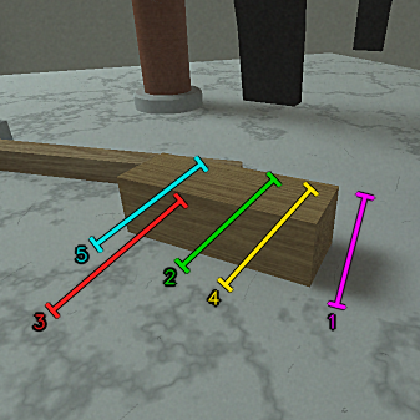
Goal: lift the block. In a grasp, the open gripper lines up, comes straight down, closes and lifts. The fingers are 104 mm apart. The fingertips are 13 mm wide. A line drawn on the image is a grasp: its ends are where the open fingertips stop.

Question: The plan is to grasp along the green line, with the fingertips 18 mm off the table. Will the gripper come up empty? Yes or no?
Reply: No
